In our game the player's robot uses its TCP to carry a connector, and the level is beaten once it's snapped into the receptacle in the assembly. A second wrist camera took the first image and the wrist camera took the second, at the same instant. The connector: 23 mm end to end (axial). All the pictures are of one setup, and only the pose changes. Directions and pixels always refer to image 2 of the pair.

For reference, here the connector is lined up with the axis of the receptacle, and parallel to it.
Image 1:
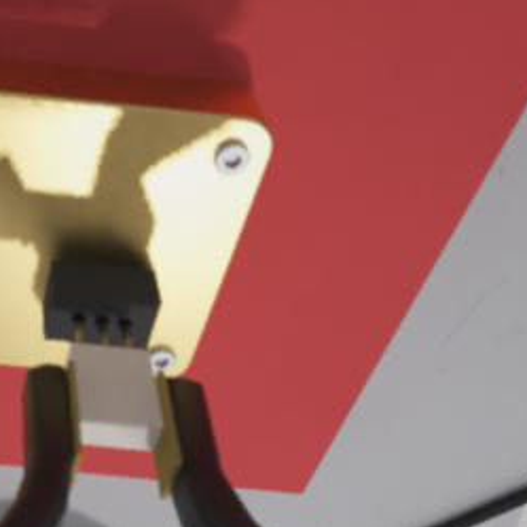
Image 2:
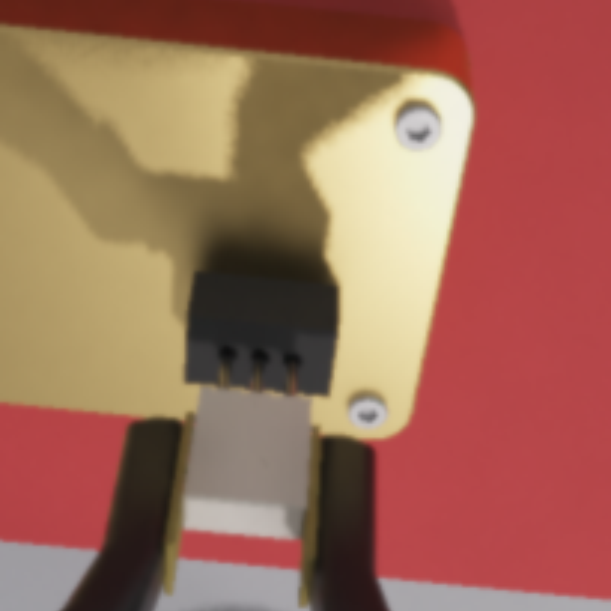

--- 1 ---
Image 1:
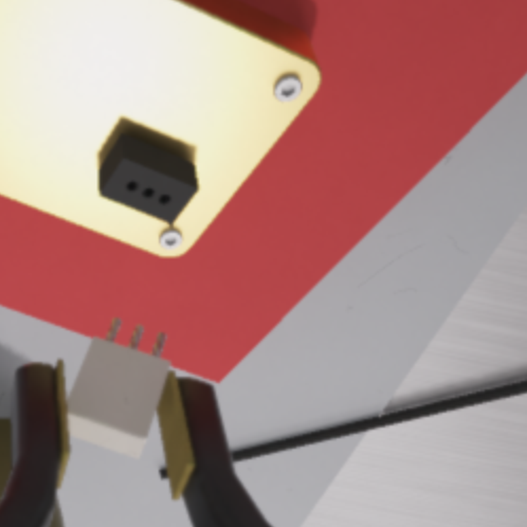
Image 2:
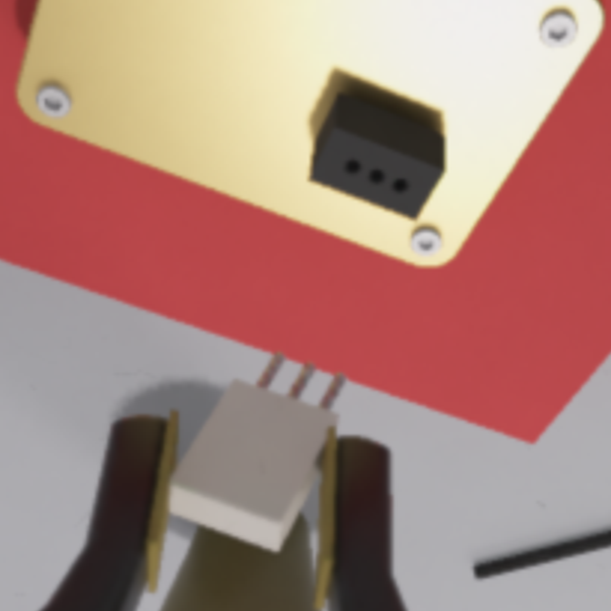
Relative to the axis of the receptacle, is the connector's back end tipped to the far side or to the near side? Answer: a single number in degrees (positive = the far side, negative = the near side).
-3.1

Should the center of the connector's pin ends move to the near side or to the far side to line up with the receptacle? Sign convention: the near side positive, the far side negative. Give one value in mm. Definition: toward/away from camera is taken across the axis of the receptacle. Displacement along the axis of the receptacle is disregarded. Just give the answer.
-8

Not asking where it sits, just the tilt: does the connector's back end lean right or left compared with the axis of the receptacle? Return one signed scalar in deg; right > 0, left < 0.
-16.6
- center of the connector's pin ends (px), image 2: [310, 367]
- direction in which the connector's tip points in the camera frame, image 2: [0.37, -0.67, 0.64]
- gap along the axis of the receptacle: 45 mm

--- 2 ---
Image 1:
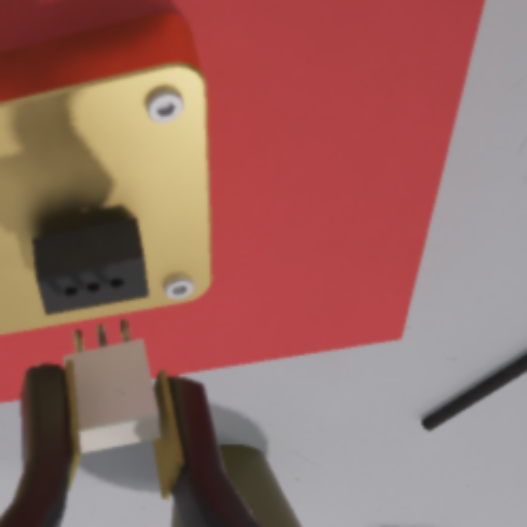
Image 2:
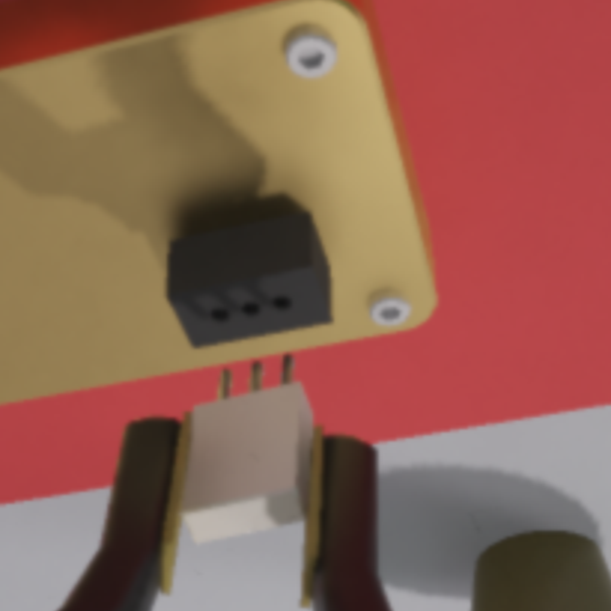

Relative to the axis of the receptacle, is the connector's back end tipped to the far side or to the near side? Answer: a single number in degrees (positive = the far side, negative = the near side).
-13.3

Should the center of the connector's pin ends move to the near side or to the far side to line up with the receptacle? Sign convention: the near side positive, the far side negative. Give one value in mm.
2

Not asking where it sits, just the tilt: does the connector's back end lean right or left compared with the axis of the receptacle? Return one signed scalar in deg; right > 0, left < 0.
-2.9
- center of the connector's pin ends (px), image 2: [257, 366]
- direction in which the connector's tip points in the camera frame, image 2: [0.04, -0.68, 0.73]
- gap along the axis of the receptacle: 6 mm

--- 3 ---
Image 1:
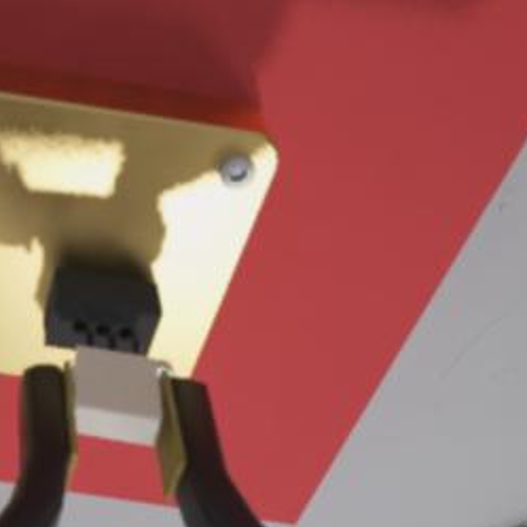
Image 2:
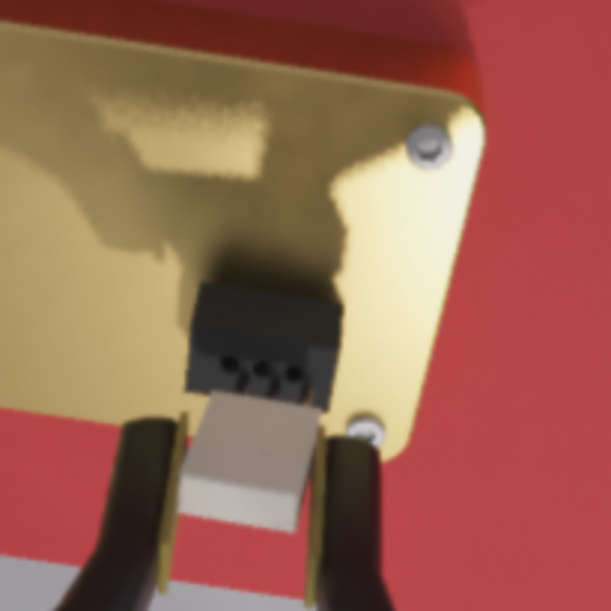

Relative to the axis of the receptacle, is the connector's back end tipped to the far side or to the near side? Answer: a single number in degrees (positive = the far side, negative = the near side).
-7.1

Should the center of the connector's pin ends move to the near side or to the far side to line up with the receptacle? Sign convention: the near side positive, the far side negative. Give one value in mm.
1

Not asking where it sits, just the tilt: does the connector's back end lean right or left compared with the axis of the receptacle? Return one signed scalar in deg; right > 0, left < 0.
-5.1
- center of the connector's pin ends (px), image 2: [276, 384]
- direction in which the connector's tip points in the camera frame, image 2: [0.16, -0.55, 0.82]
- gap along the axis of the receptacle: 1 mm

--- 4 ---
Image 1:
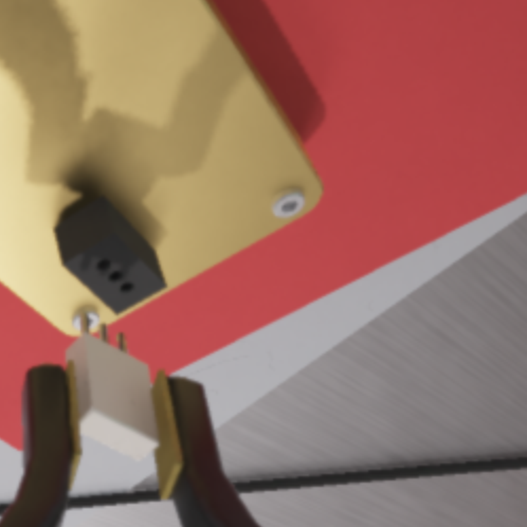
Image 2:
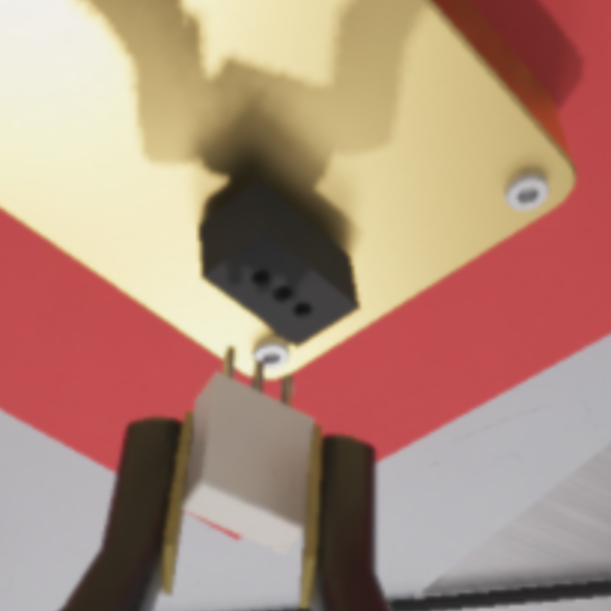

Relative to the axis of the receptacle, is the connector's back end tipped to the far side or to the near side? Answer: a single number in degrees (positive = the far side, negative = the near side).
-11.0

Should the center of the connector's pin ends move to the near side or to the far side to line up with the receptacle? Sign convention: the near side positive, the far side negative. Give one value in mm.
2

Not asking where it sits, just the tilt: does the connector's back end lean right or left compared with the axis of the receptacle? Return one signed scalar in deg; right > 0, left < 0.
-7.3
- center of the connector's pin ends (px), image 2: [259, 363]
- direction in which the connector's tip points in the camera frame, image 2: [0.06, -0.70, 0.71]
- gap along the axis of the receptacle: 7 mm
